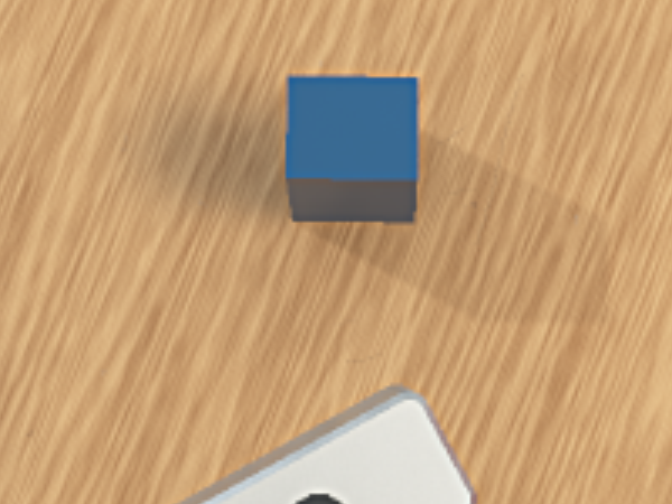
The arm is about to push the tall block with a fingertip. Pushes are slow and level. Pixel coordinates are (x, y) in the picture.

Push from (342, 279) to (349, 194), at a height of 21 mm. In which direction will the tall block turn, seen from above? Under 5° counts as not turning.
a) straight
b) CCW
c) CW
a
